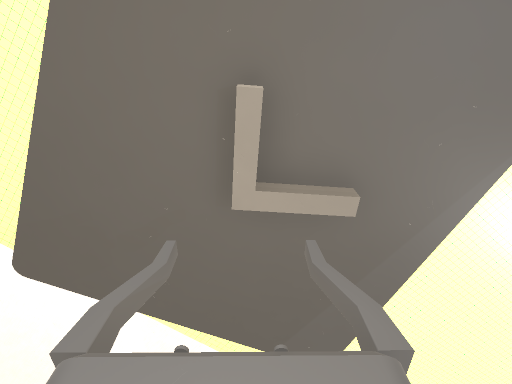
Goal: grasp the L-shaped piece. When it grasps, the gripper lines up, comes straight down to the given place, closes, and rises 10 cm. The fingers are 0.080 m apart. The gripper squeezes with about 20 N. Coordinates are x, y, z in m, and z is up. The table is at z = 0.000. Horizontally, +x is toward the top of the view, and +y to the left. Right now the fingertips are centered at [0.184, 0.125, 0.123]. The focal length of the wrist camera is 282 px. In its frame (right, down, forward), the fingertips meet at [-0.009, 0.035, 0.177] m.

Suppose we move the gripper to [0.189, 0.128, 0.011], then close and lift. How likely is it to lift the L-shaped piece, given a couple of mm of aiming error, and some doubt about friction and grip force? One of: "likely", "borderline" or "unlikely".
likely

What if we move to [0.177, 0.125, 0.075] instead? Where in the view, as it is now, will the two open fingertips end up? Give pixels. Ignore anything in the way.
[192, 219] and [294, 219]

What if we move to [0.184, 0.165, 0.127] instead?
[108, 252] and [240, 252]
